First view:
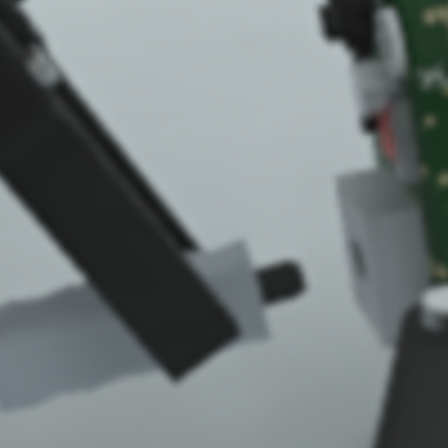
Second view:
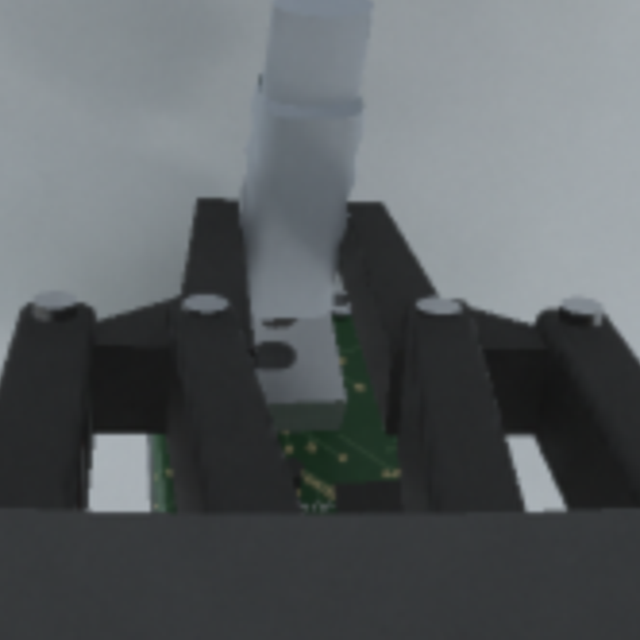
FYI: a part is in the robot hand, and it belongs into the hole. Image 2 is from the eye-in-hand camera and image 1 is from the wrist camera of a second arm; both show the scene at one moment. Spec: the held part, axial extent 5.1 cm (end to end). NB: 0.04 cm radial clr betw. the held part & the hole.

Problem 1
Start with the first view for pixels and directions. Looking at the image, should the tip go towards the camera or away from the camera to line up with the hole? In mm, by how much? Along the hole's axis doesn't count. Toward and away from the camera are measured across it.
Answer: 0.2 mm towards

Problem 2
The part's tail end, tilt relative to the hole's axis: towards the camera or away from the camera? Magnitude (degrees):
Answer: 4 degrees away

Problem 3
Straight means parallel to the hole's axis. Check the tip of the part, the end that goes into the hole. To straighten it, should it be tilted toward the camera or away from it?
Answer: Away from it
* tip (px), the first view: (302, 275)
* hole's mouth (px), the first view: (359, 260)
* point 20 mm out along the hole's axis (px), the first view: (198, 297)
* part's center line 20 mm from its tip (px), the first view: (141, 320)
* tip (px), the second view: (276, 320)
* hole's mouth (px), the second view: (272, 355)
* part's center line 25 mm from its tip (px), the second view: (298, 178)
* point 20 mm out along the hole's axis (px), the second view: (283, 256)
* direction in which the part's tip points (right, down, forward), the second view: [-0.07, 0.81, 0.58]
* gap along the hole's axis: 7.1 mm
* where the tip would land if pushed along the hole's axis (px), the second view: (273, 353)
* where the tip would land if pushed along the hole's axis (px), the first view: (359, 263)
